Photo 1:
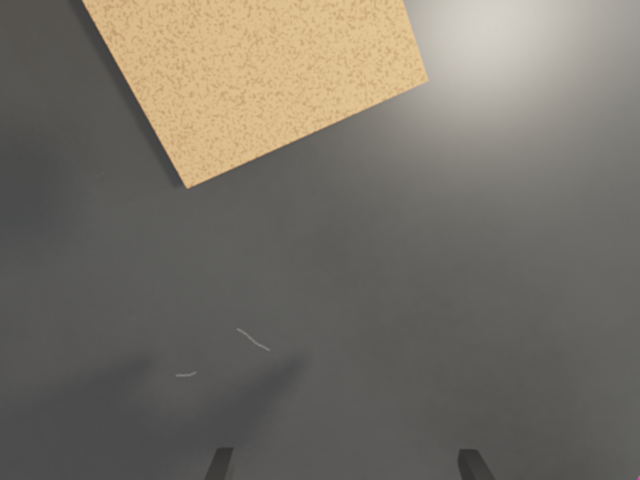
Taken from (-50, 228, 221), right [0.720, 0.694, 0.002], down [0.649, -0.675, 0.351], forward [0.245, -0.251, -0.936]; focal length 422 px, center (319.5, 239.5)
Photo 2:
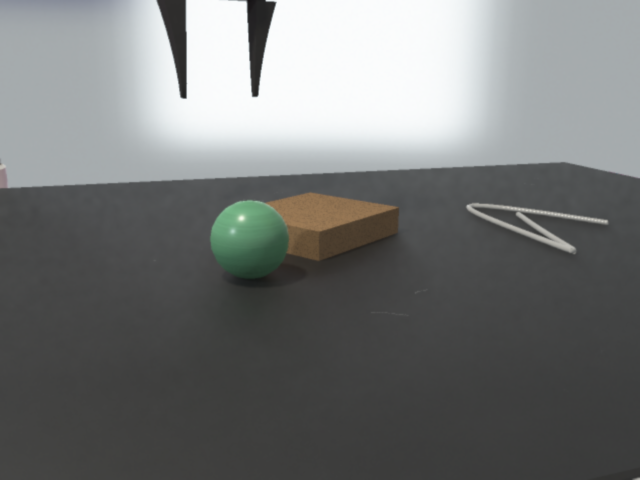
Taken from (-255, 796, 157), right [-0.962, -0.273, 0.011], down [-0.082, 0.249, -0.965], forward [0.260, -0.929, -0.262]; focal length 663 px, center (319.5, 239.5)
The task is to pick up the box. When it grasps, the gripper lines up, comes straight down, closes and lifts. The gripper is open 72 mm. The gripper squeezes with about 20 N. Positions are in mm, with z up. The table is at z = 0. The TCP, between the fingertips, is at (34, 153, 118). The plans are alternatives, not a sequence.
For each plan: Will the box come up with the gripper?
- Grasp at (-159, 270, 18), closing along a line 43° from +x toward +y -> No
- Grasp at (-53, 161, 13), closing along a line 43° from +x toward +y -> No
